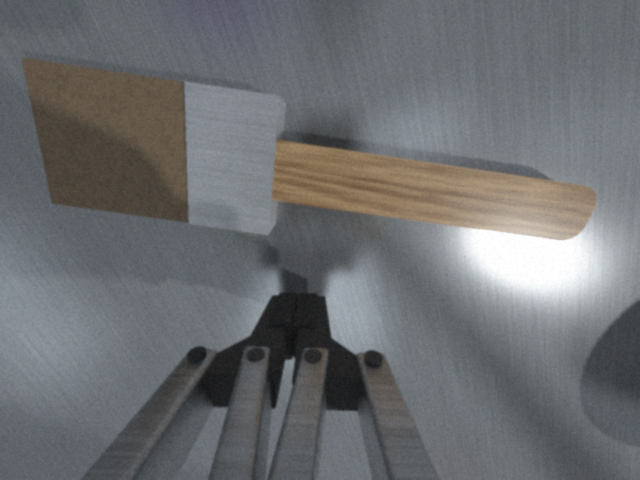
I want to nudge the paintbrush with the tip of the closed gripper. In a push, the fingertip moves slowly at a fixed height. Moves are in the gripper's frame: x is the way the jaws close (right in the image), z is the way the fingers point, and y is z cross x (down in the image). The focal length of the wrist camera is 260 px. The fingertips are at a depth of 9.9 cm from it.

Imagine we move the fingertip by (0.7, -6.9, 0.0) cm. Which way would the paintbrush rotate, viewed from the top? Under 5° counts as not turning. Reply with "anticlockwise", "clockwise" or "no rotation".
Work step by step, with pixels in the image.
The push goes from (298, 308) to (316, 106).
In the image, it goes mostly up.
The center of mass is at (276, 169).
The push's line passes right of the center of mass.
Pushing up, right of the center of mass, turns it counterclockwise.
Answer: anticlockwise

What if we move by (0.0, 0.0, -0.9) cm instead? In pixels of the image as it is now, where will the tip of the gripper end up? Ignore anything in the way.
(296, 323)

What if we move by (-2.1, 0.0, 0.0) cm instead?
(245, 307)

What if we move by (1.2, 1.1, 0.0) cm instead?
(329, 333)

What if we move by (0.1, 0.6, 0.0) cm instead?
(301, 322)

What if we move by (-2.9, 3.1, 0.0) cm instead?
(233, 370)

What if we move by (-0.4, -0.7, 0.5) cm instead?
(290, 284)

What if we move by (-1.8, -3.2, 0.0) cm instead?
(244, 228)
